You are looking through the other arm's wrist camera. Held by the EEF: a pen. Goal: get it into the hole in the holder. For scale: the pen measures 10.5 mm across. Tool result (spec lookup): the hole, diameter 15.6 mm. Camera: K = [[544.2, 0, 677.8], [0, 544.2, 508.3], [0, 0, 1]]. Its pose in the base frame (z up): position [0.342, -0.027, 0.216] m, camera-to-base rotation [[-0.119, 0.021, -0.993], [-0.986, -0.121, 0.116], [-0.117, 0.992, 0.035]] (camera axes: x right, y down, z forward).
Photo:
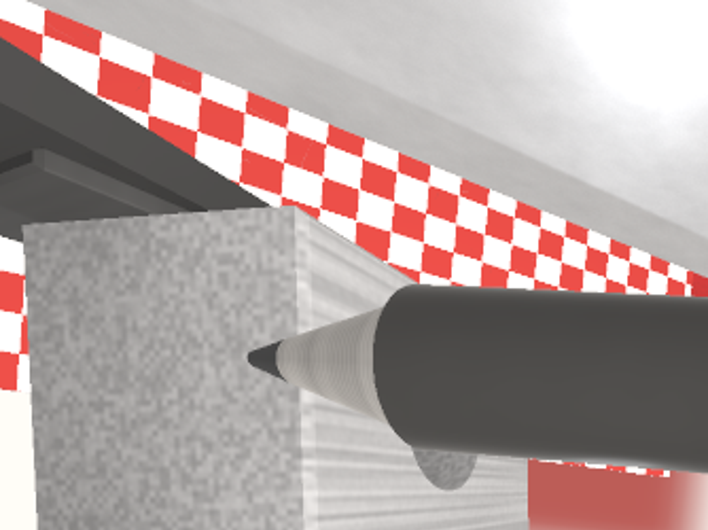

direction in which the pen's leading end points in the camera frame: [-0.99, -0.09, 0.12]
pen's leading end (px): (254,358)

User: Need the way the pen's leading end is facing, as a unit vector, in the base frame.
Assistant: [0.00, 1.00, 0.03]
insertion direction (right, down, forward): [-0.99, 0.00, 0.12]
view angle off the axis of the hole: 61 degrees

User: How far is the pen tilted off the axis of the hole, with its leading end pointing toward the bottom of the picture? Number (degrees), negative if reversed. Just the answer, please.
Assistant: -5

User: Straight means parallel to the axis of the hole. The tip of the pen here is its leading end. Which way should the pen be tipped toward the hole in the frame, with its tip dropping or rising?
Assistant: dropping

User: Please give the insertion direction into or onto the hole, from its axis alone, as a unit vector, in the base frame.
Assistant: [0.00, 0.99, 0.12]
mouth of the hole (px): (447,423)

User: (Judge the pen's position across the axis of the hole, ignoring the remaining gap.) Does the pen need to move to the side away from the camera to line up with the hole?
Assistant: Yes

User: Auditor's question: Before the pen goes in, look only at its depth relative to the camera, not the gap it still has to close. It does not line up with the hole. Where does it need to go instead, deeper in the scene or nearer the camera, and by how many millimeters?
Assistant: Deeper in the scene, 25.5 mm
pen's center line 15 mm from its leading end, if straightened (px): (461,351)
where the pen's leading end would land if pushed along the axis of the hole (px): (241,359)

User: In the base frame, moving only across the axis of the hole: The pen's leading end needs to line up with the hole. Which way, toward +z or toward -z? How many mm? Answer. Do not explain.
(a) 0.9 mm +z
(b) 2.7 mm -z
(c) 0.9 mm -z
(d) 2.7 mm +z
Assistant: a

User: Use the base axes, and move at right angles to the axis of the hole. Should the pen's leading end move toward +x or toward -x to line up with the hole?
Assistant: -x

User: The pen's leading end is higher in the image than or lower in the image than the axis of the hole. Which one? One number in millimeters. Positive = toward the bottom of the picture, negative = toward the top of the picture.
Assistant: -5.9

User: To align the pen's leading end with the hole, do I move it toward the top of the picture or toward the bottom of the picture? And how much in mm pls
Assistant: 5.9 mm down
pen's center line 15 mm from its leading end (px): (460,372)
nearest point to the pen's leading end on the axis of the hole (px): (455,423)
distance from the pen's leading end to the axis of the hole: 26.1 mm
